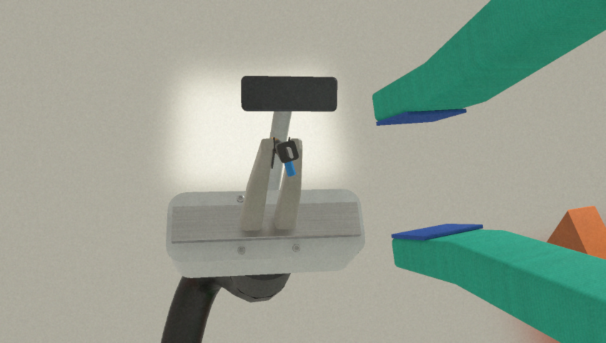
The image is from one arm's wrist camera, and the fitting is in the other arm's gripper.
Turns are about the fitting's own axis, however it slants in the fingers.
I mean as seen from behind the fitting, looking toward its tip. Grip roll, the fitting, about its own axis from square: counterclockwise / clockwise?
Clockwise
